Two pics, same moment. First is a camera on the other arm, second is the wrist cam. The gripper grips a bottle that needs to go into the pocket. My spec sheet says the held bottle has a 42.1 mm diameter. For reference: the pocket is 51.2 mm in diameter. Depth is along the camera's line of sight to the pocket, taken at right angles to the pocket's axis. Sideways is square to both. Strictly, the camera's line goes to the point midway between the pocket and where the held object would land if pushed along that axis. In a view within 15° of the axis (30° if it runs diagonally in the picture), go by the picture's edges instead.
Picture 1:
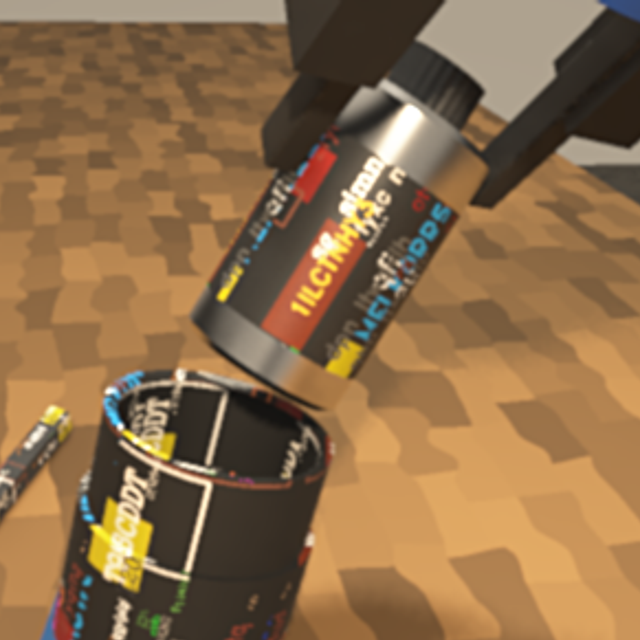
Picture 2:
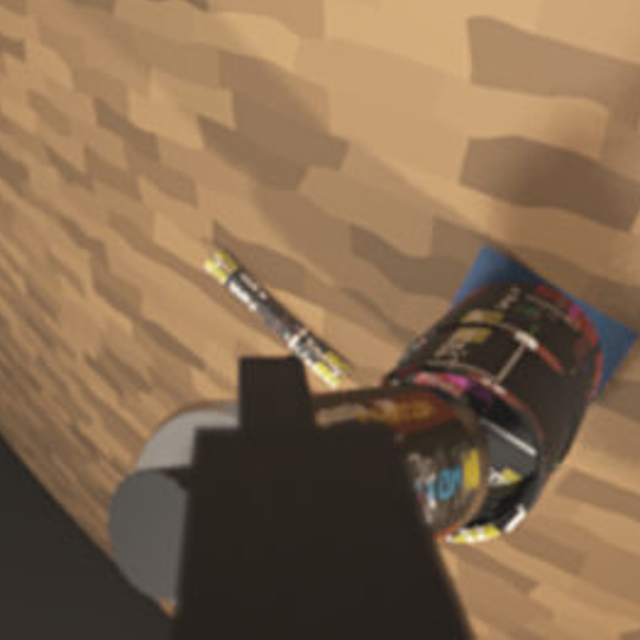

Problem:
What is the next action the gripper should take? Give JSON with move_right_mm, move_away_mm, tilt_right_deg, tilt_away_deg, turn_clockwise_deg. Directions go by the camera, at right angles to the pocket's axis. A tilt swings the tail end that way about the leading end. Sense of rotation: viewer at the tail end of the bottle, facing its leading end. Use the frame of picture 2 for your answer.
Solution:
{"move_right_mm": 5.3, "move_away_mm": 5.4, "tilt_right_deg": 12, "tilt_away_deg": 17, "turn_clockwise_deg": 0}
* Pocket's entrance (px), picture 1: (221, 422)
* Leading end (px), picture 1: (259, 367)
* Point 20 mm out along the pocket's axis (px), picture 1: (240, 348)
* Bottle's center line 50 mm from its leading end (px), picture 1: (370, 190)
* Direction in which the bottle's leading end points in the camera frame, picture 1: [-0.55, 0.81, 0.21]
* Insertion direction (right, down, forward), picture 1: [-0.29, 0.84, 0.47]
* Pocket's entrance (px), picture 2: (441, 459)
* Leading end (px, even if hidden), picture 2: (412, 463)
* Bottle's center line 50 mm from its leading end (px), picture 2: (290, 503)
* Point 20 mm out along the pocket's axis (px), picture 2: (407, 499)
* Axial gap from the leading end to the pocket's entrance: 14.4 mm
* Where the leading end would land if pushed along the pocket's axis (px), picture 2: (436, 435)
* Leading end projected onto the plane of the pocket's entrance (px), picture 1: (245, 419)

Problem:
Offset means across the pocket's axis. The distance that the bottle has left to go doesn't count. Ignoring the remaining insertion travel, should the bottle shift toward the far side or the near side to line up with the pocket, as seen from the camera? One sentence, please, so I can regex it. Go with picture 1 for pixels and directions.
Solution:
It should shift toward the near side.
